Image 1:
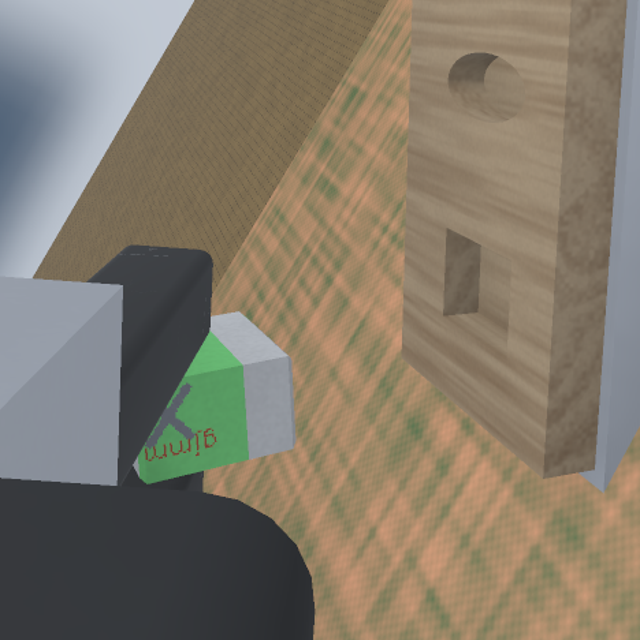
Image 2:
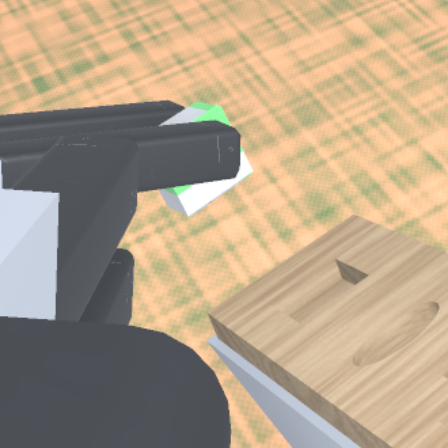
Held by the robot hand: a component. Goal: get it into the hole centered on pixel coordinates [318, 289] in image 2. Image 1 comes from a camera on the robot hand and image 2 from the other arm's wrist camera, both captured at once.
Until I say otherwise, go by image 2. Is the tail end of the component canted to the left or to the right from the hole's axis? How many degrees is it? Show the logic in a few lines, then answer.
Leading end at [211, 191]
20 mm back along its center line: [176, 122]
If it were straight, that would be at [182, 120]
The difference has a component of 7.1 px to the left
At about 4.17 px/mm, that's 7.1 / 4.17 = 1.7 mm
Its tail end leans asin(1.7 / 20) = 5° that way, so its leading end points to the right
So: left, 5 degrees
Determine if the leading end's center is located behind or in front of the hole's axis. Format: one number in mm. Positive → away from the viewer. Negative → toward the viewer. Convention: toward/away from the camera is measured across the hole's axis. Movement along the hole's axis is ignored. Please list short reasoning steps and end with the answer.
Image 2: leading end at [211, 191], hole at [318, 289]
Image 1: leading end at [269, 375], hole at [474, 290]
Let g be the gap along the axis, d the offset away from image 2's camera, and s the offset to the right in image 2
s ≈ -16.4 mm
In image 2 it looks 31.6 mm out along the axis: 0.85 g + 0.52 d + 0.02 s = 31.6
In image 1 it looks 8.8 mm across the axis (down is positive): 0.76 d - 0.65 s = 8.8
Solving: g = 39.1 mm, d = -2.4 mm
So: -2.4
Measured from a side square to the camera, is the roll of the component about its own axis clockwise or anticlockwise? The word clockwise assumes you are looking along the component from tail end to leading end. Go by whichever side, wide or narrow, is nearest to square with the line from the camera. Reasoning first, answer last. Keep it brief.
Across its leading end, its midline runs from [181, 212] to [240, 171]
Square to the camera, that would run from [178, 208] to [244, 173]
So it's rolled about 18° anticlockwise
So: anticlockwise
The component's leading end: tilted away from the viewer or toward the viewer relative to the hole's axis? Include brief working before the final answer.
If it were straight, the component would be seen about 66° from end-on
It's seen about 68° from end-on
Its tail end leans 68 - 66 = 2° away from the viewer, so its leading end points toward the viewer
So: toward
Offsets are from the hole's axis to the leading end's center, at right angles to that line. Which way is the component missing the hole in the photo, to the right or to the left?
It's missing it to the left.
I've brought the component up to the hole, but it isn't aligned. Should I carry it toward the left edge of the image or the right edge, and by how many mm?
The right edge, 16.4 mm
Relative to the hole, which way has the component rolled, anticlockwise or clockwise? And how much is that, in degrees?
0 degrees
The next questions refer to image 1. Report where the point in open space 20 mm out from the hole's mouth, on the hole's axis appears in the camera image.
[359, 301]
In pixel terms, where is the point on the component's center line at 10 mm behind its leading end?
[196, 390]
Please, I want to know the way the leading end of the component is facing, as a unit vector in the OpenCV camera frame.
[0.90, -0.12, 0.43]
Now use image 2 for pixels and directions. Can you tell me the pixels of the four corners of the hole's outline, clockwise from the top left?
[269, 303], [334, 258], [369, 275], [301, 324]
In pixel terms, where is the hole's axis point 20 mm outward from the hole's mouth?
[294, 226]
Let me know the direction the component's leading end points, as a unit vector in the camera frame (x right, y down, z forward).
[0.40, 0.87, 0.28]
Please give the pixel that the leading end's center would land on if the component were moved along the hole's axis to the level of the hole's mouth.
[262, 318]
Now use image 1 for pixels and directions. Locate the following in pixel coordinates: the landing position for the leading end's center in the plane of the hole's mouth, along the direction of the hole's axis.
[522, 345]
